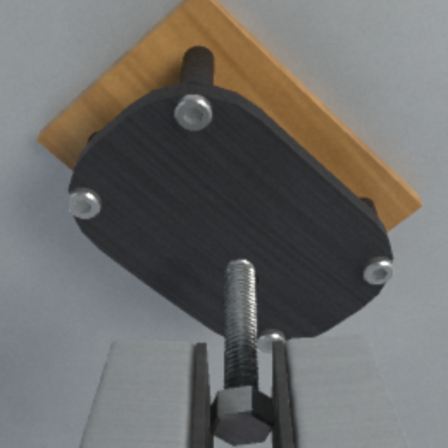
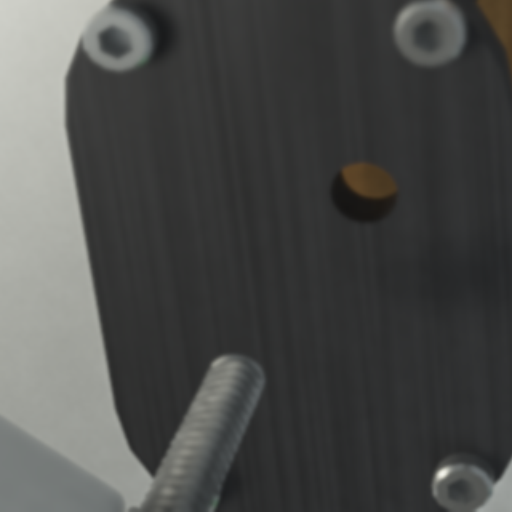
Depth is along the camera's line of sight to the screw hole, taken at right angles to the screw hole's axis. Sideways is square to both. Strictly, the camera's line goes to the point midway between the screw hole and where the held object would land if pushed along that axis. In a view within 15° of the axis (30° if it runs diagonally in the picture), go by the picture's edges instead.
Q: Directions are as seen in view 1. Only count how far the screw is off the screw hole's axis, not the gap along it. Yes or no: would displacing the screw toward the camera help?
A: No

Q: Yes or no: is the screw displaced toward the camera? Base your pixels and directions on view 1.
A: Yes

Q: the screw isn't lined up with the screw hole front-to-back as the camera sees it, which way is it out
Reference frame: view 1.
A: forward, toward the camera
